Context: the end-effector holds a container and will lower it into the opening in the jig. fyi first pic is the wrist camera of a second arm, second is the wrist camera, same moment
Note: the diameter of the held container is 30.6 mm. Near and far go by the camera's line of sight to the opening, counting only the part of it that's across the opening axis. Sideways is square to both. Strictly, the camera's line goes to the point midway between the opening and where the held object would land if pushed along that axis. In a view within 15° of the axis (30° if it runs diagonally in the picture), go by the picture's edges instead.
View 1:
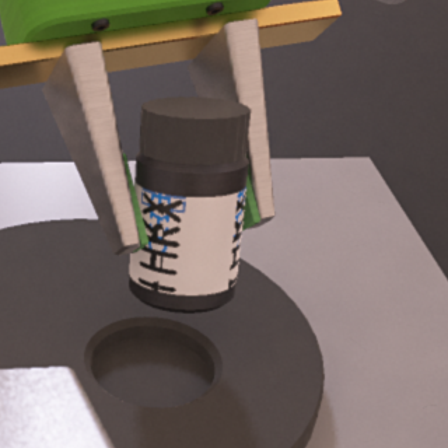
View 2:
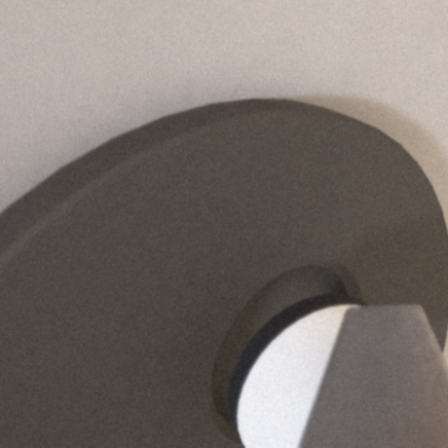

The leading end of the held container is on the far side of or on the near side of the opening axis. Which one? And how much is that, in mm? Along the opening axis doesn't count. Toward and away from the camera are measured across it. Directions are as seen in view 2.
14 mm to the near side
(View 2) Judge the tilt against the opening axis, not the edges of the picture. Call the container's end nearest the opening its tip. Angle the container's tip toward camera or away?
toward
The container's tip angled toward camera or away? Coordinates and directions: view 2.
away
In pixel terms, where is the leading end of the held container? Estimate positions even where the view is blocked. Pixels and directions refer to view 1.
(181, 294)
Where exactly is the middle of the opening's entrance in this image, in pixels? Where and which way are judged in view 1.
(152, 359)
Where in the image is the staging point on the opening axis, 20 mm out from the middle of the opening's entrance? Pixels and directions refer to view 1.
(158, 305)
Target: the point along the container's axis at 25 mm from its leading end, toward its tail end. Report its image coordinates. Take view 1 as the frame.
(187, 213)
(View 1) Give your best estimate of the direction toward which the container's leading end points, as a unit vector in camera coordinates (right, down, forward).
[0.00, 0.91, 0.40]
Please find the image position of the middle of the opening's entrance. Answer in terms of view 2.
(292, 352)
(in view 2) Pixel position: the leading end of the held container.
(305, 368)
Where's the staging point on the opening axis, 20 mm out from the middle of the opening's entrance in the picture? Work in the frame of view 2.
(364, 401)
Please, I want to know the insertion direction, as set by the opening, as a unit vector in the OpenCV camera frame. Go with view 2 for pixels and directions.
[-0.73, -0.32, 0.60]
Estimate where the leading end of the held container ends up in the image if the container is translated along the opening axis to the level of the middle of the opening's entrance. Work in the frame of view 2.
(252, 331)
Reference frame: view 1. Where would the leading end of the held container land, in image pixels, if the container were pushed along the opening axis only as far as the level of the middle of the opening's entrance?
(176, 334)
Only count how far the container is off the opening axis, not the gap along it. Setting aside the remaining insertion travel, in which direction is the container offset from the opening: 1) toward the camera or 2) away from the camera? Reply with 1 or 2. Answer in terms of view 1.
2
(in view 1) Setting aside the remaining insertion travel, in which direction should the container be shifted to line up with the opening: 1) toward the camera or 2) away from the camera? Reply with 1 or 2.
1
